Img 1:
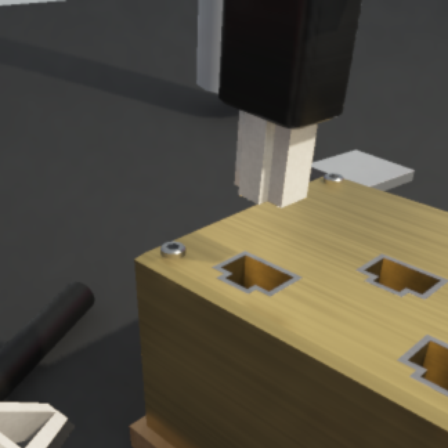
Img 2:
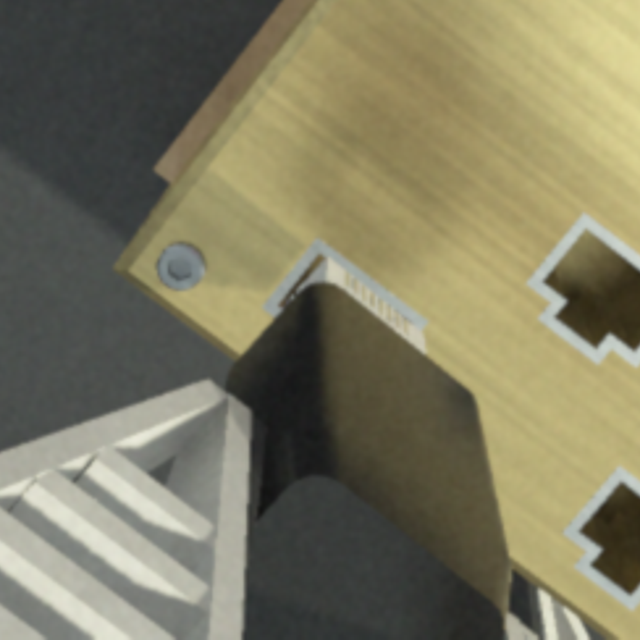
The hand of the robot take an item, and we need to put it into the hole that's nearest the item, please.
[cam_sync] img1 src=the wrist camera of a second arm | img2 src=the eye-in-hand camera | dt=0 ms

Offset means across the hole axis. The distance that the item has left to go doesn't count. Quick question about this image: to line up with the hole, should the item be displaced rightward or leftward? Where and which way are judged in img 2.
It should be displaced leftward.
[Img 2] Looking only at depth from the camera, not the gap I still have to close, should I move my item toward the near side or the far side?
Toward the far side.
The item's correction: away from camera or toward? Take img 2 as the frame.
Away from the camera.
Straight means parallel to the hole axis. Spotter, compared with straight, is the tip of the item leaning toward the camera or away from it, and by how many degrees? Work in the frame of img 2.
Toward the camera, 3°
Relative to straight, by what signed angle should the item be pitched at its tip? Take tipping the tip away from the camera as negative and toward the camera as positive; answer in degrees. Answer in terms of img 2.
-3°
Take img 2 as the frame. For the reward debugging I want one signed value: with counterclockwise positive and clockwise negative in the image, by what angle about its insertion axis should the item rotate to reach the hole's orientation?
3°
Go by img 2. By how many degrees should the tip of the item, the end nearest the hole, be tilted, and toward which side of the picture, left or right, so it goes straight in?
2° to the right
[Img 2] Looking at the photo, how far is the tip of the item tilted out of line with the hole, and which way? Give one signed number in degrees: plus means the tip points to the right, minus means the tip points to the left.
-2°
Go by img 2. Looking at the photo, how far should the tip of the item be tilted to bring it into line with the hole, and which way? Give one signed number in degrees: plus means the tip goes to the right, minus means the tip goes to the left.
2°
